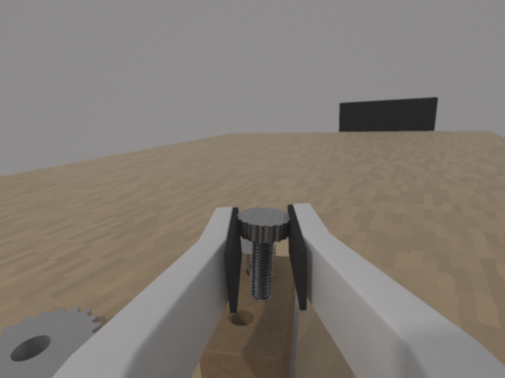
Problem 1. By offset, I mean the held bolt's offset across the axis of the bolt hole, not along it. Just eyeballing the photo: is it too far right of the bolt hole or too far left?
It's too far right.
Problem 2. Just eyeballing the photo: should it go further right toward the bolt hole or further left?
It should go further left.
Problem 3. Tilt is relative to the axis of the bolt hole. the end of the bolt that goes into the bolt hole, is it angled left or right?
left
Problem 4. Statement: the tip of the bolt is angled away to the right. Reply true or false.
false
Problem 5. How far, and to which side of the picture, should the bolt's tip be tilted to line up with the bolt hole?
5° to the right
